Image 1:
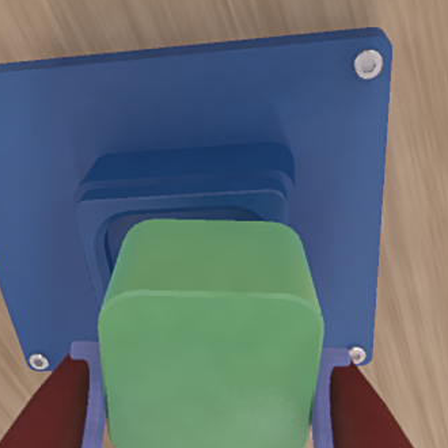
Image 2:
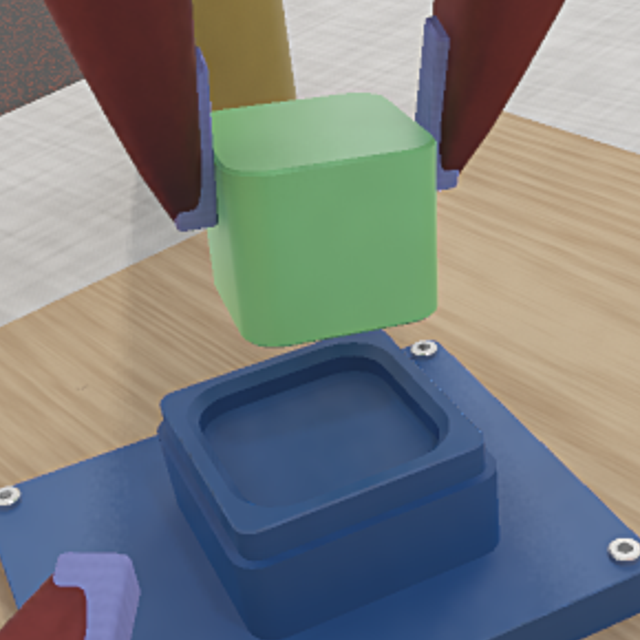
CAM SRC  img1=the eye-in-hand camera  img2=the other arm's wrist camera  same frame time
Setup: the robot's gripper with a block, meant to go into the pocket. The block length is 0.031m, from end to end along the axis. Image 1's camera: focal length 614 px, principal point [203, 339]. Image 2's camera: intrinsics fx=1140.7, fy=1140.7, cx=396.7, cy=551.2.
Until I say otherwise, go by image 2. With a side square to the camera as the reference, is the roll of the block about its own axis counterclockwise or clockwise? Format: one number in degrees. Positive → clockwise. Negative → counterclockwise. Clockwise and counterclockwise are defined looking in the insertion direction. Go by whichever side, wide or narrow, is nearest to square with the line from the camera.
-14.1

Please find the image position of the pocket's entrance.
[315, 417]

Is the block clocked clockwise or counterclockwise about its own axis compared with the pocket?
Clockwise

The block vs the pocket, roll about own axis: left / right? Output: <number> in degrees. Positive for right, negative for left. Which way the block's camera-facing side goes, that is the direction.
-6.9

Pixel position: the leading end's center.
[323, 295]

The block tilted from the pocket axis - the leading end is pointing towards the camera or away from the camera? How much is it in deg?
Towards, 5.1°

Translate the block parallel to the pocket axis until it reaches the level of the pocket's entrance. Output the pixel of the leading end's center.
[336, 381]

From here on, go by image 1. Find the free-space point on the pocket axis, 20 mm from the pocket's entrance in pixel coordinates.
[177, 336]

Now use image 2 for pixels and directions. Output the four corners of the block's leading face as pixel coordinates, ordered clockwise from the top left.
[211, 275], [382, 246], [445, 317], [253, 353]

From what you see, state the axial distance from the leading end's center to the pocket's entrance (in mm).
19.5 mm

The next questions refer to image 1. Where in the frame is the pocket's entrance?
[188, 289]

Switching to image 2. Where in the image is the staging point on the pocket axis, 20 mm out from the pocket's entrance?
[299, 328]

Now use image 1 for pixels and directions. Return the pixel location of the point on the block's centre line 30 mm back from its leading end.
[209, 385]

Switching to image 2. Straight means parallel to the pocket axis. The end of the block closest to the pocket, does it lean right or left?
It leans left.

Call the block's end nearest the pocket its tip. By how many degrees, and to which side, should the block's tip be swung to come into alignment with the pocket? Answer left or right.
3.8 degrees, right

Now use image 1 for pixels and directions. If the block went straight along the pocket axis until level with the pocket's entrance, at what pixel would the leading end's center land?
[219, 256]

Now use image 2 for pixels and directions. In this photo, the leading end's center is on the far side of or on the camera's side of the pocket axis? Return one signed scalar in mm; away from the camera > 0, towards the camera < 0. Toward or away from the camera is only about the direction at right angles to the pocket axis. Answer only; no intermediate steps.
11.2

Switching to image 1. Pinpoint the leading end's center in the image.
[211, 300]

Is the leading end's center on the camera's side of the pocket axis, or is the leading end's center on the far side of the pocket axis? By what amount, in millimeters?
Camera's side, 11.1 mm

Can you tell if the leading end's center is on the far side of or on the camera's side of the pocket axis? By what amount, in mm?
Camera's side, 11.1 mm
